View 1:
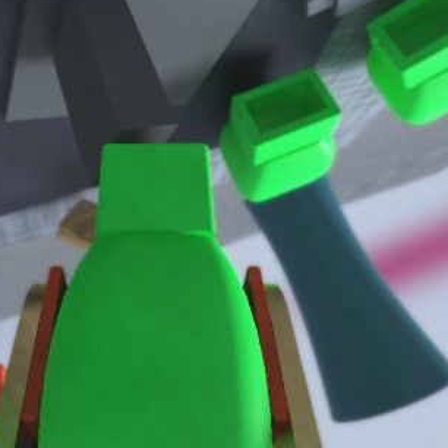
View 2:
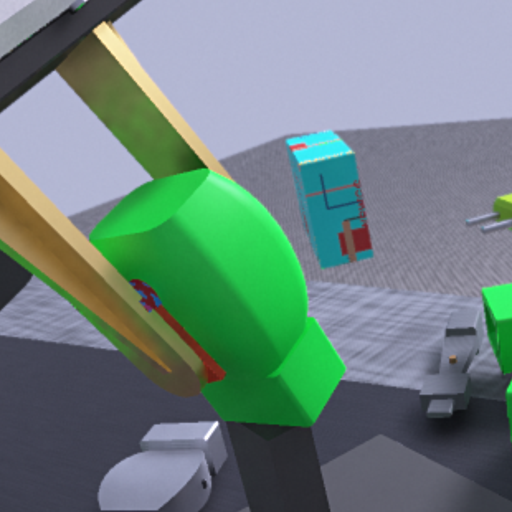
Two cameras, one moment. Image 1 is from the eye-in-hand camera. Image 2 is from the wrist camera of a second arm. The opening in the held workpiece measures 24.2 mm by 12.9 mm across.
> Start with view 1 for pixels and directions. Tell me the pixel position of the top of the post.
(131, 157)

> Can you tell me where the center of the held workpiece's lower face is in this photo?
(155, 182)

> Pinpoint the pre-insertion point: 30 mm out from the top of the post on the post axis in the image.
(183, 307)

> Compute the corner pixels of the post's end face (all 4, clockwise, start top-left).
(121, 130), (178, 123), (139, 179), (89, 188)

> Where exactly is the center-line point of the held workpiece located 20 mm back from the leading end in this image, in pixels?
(155, 280)

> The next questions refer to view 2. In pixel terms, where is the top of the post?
(264, 416)

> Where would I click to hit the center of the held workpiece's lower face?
(283, 394)

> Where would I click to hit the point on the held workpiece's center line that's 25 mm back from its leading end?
(232, 323)

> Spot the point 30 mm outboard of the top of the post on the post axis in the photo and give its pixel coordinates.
(237, 308)

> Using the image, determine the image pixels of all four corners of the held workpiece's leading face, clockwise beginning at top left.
(259, 366), (348, 367), (312, 428), (221, 421)

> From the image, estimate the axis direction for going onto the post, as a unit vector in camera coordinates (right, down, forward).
[0.21, 0.92, 0.35]

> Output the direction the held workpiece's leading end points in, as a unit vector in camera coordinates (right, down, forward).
[0.47, 0.73, 0.49]

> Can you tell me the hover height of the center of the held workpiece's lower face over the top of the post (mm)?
4.9

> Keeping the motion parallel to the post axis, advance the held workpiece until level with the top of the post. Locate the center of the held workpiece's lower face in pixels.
(287, 411)

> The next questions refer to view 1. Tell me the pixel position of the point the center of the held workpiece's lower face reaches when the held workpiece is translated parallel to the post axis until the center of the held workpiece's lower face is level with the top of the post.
(147, 162)

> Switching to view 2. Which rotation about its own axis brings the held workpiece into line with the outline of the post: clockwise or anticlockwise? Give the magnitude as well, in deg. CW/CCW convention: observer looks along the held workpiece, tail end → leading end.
20° clockwise

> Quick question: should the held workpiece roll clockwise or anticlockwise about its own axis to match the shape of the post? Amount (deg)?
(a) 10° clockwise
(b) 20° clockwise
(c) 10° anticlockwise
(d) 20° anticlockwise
b

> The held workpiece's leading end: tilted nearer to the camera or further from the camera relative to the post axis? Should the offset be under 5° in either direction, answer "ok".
Further

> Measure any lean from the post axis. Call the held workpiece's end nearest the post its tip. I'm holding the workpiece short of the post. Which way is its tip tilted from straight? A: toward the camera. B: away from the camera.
B

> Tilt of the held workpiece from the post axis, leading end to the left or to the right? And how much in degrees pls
18° right

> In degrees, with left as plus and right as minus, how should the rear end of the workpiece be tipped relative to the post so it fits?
-18°

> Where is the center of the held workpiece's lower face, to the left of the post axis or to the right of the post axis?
Right

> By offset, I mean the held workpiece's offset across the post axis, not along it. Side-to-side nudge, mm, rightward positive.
-6.0 mm
